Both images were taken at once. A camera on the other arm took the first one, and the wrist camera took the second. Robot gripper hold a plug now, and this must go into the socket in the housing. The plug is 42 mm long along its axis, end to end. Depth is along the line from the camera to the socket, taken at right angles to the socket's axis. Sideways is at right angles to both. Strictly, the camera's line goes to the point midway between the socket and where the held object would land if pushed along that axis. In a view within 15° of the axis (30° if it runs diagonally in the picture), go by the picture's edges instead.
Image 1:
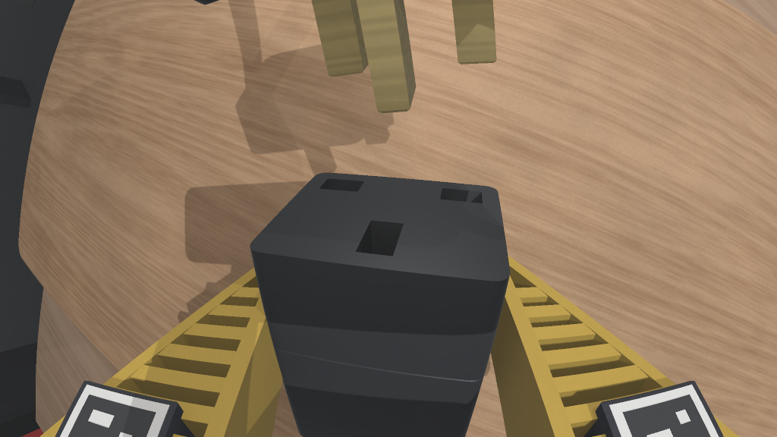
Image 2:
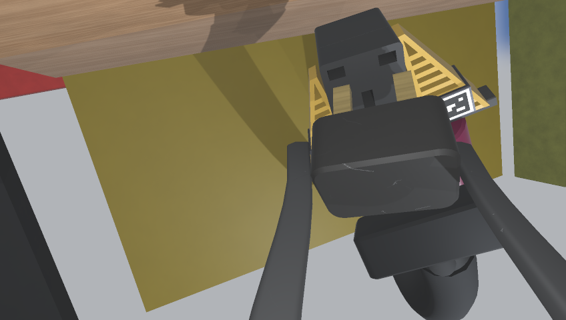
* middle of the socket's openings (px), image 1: (390, 213)
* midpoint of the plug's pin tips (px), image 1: (405, 83)
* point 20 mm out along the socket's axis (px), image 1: (392, 85)
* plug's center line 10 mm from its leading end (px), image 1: (395, 17)
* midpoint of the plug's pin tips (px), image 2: (375, 100)
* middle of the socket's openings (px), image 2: (365, 85)
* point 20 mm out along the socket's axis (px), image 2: (373, 108)
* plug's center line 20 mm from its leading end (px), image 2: (379, 139)
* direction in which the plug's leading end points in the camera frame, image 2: [0.07, -0.80, 0.59]
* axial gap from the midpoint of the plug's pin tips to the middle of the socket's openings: 2.0 cm
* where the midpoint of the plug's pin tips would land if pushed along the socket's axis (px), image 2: (367, 77)
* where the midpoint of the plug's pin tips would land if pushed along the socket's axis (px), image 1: (402, 204)
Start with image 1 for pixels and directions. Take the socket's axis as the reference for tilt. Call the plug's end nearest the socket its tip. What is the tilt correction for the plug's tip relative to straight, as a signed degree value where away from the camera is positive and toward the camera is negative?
-11°
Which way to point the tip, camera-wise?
Toward the camera.
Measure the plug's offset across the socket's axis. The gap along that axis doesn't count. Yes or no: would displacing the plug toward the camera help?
Yes
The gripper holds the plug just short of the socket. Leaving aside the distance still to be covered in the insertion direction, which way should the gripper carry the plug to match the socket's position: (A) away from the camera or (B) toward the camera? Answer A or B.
B
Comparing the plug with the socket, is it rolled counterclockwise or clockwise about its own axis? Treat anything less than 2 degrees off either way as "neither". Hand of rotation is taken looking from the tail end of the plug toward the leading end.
neither
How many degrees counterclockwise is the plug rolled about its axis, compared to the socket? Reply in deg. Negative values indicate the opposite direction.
1
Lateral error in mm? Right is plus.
2 mm
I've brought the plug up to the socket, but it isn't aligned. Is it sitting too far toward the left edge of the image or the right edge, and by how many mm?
The right edge, 2 mm
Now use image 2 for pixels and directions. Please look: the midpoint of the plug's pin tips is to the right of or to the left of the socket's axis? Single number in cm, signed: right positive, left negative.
0.2
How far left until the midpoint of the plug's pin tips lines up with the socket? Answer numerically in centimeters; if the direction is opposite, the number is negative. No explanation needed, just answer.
0.2
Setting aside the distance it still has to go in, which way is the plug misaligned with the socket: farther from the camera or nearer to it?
Nearer
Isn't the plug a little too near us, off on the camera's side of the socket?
Yes
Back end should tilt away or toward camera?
toward
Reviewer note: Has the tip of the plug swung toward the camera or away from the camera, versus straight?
The tip has swung 11° toward the camera.
